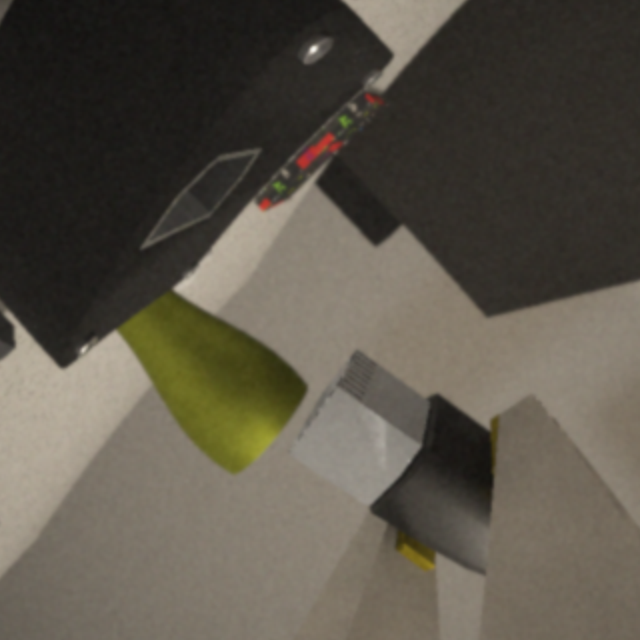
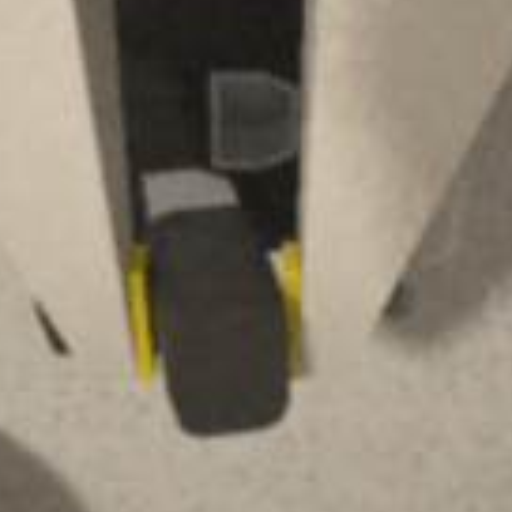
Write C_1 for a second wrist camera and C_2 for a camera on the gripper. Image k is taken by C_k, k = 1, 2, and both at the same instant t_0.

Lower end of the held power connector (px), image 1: [325, 394]
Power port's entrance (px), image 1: [208, 192]
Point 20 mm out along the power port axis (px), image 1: [306, 292]
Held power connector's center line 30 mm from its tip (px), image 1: [477, 497]
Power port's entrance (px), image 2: [254, 121]
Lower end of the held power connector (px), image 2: [189, 218]
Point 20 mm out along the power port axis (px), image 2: [254, 176]
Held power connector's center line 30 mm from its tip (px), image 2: [219, 331]
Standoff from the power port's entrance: 32.9 mm
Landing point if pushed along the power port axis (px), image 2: [199, 122]
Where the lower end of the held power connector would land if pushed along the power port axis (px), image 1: [170, 241]
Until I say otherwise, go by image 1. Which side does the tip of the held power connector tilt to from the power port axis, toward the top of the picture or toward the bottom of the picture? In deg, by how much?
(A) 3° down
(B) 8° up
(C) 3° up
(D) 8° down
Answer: D
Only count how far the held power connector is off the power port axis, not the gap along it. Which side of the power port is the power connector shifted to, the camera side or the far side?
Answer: The far side, 4.9 mm.
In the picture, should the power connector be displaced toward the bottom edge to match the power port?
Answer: No
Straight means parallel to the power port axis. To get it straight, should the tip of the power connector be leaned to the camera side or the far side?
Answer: Lean it 8° to the camera side.
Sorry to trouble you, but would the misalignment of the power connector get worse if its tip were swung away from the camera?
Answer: Yes
